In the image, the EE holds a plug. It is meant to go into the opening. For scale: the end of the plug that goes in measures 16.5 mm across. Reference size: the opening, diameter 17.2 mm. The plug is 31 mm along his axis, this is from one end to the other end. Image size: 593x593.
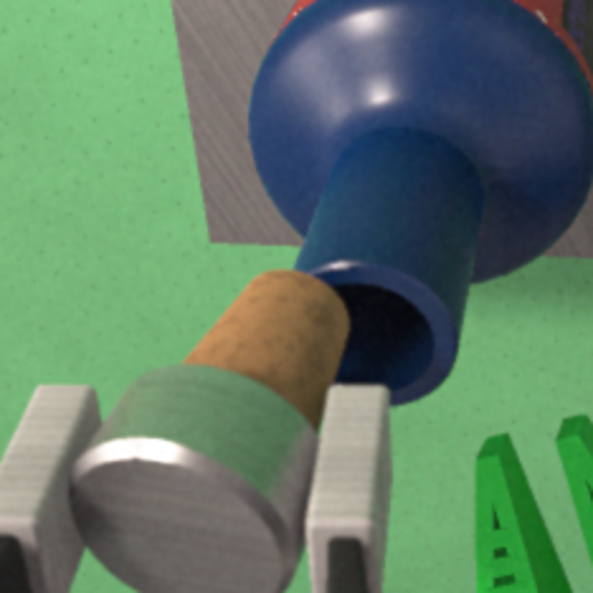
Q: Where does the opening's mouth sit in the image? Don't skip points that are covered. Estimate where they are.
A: x=365, y=339

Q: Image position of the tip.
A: x=296, y=313

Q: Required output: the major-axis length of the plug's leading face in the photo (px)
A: 110

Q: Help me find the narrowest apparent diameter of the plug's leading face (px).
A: 78

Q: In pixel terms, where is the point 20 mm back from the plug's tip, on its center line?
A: x=225, y=445

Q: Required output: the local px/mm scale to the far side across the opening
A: 6.3

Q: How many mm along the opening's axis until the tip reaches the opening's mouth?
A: 4.9 mm

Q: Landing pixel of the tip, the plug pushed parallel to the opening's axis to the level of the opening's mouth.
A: x=306, y=286

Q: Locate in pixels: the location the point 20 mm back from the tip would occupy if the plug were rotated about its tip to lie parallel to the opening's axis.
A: x=247, y=443

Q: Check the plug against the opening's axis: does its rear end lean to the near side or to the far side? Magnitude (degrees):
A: 4° to the far side

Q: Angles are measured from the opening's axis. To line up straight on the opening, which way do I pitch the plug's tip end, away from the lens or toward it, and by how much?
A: Away from the lens, 4°

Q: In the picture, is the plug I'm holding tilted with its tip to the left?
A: No

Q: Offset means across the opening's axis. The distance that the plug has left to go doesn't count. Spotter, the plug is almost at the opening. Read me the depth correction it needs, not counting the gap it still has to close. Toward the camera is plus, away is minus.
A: -5.1 mm

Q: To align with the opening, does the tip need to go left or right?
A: Right

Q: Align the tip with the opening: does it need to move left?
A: No

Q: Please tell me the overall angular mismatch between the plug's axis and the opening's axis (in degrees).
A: 7
